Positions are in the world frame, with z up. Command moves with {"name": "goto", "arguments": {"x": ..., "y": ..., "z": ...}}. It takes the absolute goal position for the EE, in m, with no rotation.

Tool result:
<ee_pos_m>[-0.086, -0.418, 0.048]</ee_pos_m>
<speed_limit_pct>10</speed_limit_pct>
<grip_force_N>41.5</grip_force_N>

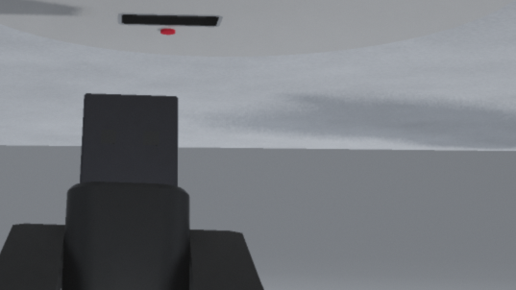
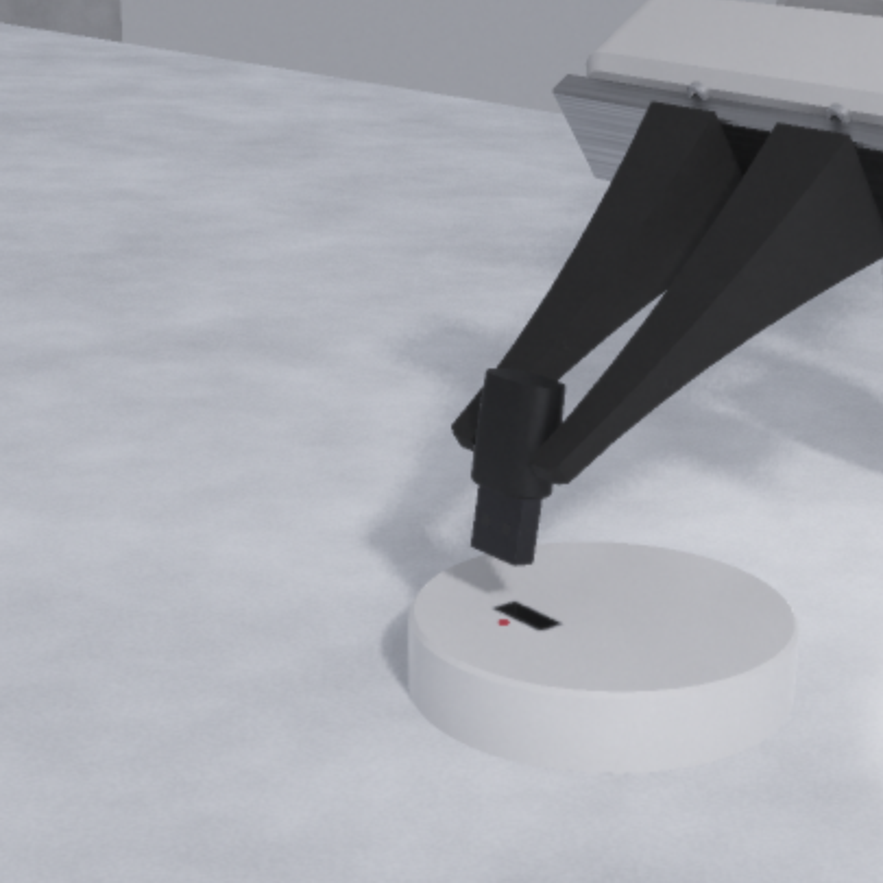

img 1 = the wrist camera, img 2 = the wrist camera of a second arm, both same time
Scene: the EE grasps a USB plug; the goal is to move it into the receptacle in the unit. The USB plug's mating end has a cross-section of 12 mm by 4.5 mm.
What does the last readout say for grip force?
41.5 N
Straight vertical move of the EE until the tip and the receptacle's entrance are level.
{"name": "goto", "arguments": {"x": -0.086, "y": -0.418, "z": 0.038}}
